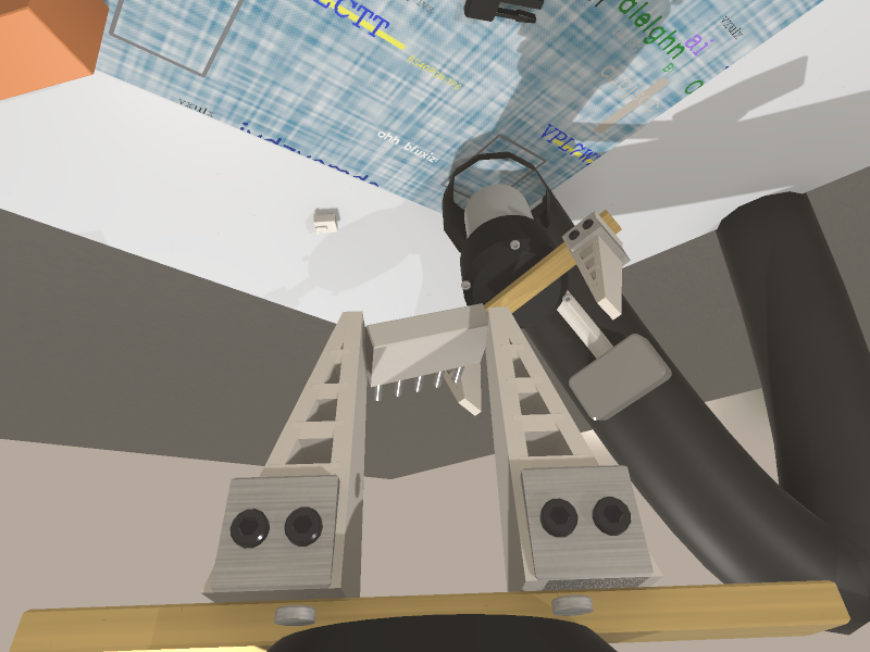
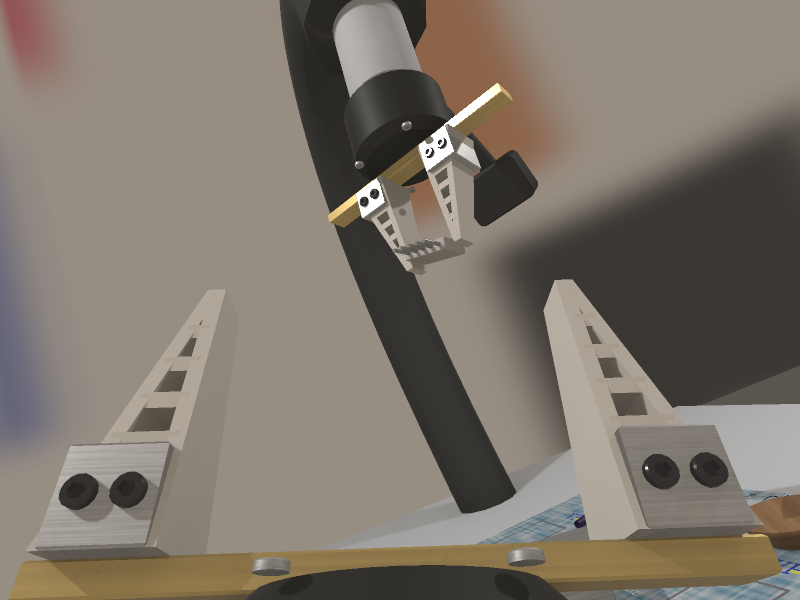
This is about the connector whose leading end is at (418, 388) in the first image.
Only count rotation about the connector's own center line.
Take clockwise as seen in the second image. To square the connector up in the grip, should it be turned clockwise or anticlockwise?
anticlockwise
